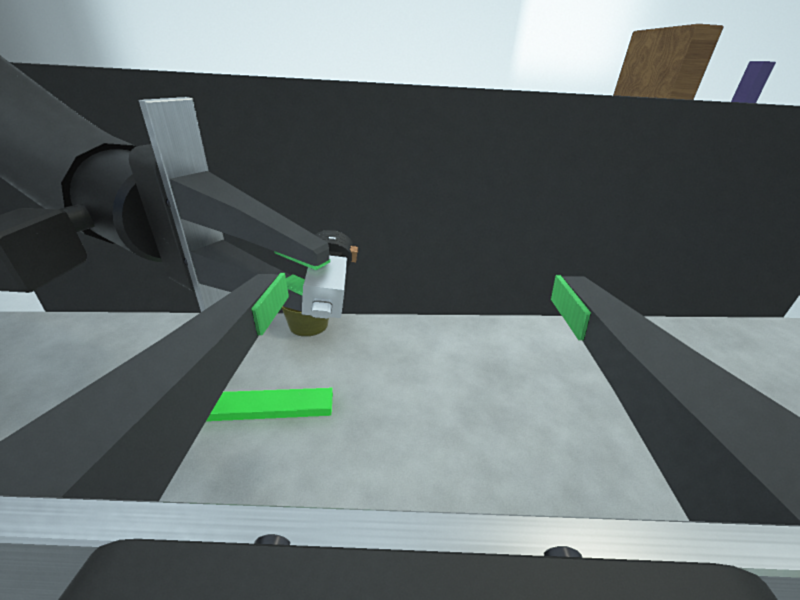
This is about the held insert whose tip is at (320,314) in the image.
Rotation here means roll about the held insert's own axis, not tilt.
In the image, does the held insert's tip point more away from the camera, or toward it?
toward
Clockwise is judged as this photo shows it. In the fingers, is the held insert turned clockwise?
yes
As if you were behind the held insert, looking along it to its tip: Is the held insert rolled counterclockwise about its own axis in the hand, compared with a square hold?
yes
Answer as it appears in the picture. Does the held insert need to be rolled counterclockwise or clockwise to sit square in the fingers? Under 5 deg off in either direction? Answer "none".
counterclockwise
